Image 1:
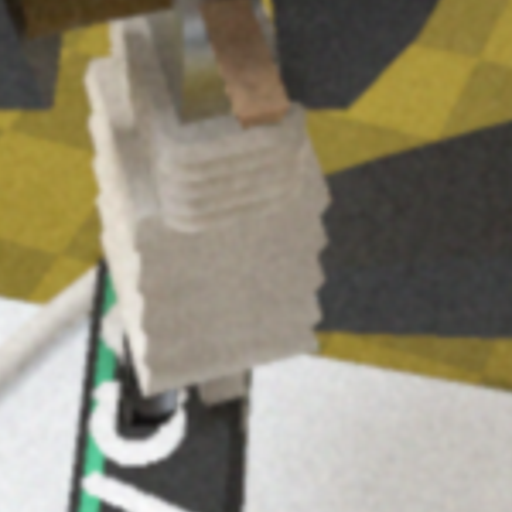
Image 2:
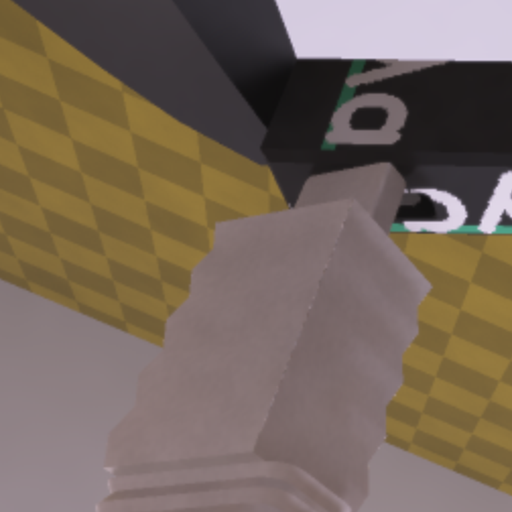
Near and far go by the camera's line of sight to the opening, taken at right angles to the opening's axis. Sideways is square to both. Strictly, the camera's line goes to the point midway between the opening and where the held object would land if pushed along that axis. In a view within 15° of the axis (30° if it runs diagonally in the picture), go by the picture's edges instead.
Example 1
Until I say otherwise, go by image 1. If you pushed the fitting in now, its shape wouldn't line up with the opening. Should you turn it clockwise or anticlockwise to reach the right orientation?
Turn it clockwise.

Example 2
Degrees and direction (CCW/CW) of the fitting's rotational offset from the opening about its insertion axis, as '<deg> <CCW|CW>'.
18.9 CCW

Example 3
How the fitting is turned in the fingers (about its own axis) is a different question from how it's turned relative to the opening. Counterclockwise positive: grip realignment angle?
-19.1°

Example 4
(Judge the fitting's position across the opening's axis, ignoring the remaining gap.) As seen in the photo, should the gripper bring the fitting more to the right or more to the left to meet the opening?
It should bring it more to the left.

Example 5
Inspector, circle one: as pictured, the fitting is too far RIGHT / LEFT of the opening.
Right

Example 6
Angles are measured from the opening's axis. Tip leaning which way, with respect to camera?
Toward the camera.

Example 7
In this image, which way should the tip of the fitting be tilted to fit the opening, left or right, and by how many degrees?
Right, 2.1 degrees

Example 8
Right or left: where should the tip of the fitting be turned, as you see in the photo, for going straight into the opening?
right
